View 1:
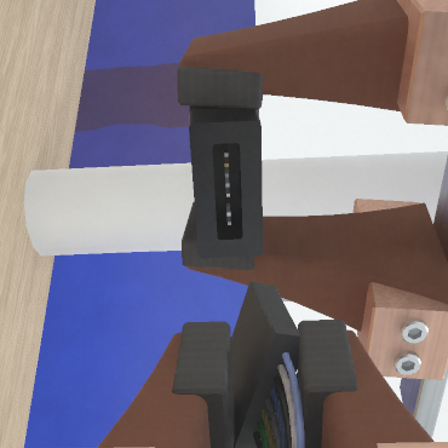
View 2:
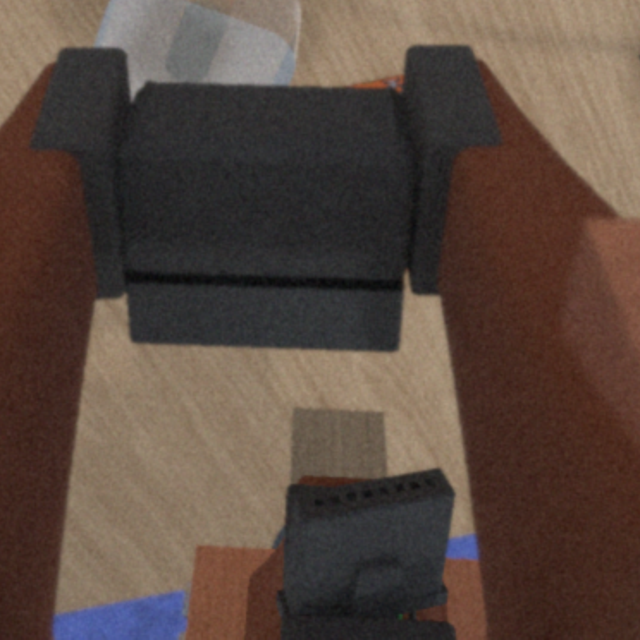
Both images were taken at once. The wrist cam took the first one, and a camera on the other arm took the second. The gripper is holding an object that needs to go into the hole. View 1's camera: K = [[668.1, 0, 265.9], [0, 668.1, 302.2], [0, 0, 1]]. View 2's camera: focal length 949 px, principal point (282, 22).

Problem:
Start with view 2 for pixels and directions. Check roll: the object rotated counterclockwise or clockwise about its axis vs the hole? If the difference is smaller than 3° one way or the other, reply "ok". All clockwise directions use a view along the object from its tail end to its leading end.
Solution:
Clockwise
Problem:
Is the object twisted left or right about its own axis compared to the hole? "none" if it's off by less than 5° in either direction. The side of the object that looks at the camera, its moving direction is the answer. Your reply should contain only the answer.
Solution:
Right
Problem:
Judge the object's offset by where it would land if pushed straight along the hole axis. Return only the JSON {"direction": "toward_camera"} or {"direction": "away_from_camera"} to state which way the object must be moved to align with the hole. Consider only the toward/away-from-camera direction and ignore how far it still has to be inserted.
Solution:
{"direction": "away_from_camera"}
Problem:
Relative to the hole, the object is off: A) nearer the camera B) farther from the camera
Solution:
A
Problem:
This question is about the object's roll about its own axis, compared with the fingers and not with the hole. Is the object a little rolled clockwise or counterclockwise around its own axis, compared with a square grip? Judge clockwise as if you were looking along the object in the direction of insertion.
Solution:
Clockwise
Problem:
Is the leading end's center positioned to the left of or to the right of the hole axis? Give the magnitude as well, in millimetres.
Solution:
Right, 12.8 mm
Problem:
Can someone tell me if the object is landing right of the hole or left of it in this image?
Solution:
It's landing right of it.
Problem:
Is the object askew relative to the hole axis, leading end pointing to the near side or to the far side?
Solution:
Far side
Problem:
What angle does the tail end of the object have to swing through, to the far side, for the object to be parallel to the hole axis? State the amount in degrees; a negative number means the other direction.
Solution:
9
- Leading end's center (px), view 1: (245, 333)
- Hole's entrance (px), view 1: (228, 193)
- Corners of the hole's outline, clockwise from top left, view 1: (212, 144), (239, 142), (242, 238), (217, 240)
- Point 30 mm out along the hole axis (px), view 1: (236, 276)
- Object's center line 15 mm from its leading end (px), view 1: (267, 387)
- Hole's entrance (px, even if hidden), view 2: (267, 303)
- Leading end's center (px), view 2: (375, 492)
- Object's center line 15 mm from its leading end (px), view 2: (363, 591)
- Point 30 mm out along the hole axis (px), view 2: (266, 496)
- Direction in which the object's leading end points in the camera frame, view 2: [0.07, -0.95, -0.30]
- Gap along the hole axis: 27.0 mm
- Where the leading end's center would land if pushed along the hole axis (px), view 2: (388, 315)
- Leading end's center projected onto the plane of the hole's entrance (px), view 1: (237, 253)
